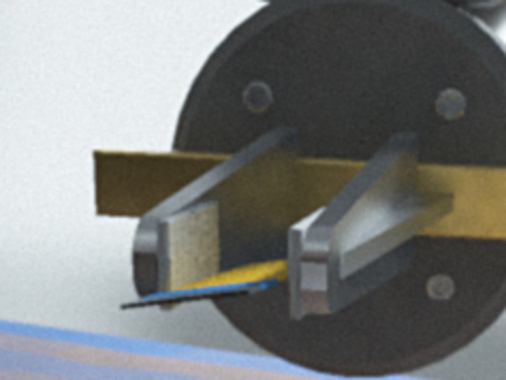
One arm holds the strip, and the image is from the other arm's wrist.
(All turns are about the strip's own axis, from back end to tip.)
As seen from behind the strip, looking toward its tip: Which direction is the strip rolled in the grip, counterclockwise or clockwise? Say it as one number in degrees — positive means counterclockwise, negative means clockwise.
-10
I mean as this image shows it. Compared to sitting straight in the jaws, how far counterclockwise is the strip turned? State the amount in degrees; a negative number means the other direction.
+10
